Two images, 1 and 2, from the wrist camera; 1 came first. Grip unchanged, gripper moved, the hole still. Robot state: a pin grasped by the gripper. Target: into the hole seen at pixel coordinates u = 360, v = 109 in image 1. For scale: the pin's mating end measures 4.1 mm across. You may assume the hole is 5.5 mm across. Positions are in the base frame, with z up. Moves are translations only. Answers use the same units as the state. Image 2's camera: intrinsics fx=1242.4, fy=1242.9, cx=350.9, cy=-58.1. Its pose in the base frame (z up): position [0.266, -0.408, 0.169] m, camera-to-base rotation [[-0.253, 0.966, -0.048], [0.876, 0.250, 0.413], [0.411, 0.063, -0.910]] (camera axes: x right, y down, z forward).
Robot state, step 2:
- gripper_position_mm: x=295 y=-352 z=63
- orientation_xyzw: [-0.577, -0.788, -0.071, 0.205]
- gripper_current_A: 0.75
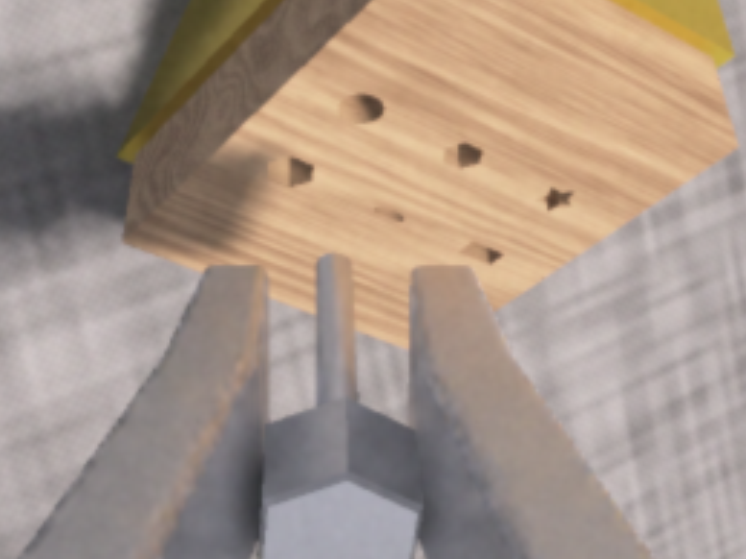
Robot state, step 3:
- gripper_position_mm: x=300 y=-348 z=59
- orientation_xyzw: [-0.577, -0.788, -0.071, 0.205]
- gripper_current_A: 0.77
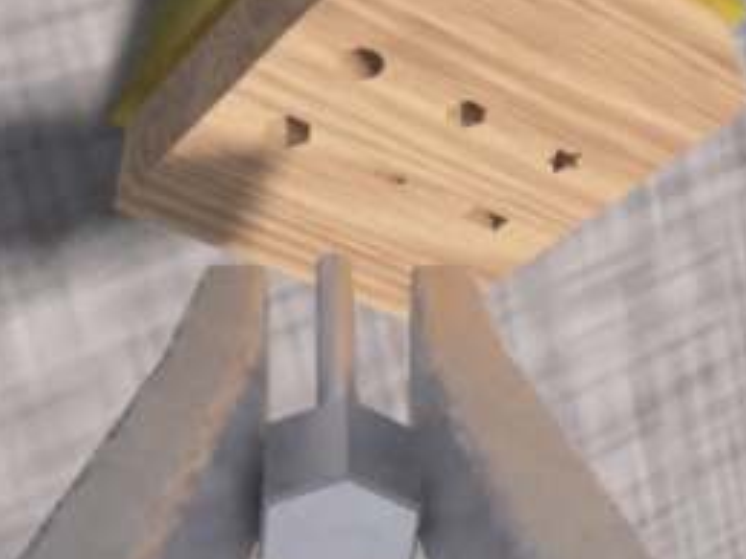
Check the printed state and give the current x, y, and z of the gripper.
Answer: x=300 y=-348 z=59
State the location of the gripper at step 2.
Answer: x=295 y=-352 z=63
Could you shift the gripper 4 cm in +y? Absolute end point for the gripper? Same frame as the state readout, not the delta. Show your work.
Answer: Now at x=300 y=-348 z=59
Move by x=0 y=40 z=0
x: 300 + 0 = 300
y: -348 + 40 = -308
z: 59 + 0 = 59
=> x=300 y=-308 z=59
